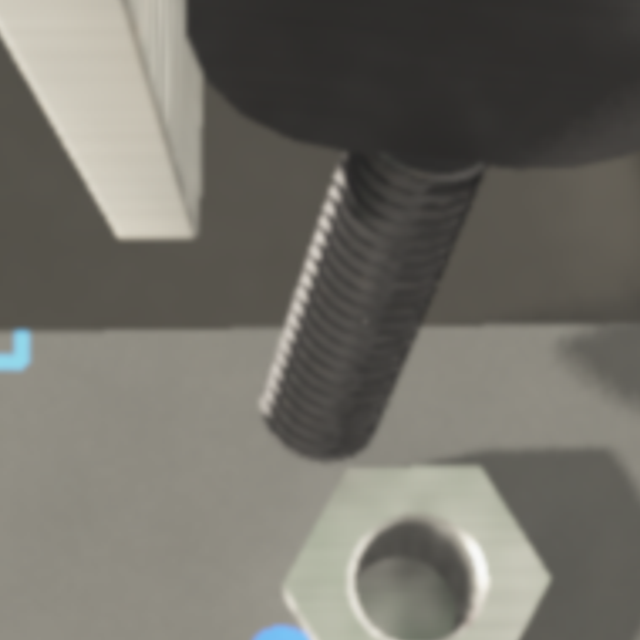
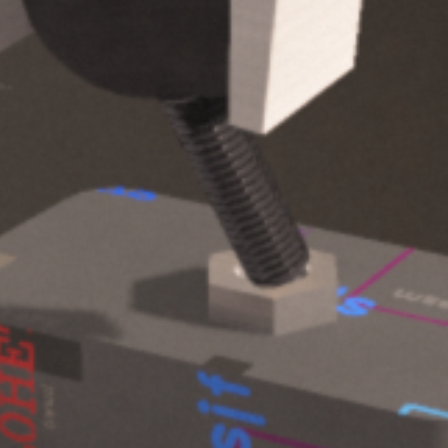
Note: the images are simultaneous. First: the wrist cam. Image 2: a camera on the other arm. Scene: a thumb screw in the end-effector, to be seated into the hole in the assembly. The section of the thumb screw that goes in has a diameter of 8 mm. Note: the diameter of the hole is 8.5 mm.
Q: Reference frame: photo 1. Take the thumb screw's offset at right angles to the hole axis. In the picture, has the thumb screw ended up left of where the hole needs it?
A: Yes
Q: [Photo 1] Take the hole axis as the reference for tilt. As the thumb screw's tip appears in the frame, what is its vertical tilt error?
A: Tip tilted down
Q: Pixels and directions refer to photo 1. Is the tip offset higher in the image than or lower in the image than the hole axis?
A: Higher
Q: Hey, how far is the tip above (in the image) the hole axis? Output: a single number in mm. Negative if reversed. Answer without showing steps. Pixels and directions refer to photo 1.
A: 10.1
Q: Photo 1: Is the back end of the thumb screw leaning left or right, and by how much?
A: Right, 10.9°
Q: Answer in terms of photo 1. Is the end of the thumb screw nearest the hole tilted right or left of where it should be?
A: left
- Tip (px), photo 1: [318, 415]
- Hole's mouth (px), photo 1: [417, 581]
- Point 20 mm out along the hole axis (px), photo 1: [440, 539]
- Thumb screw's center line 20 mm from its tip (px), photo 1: [393, 217]
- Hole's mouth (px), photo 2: [272, 269]
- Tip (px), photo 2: [279, 266]
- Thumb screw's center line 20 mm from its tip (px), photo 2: [215, 135]
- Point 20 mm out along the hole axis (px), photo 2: [274, 115]
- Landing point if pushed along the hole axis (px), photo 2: [278, 310]
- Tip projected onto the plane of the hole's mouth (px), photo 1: [316, 431]
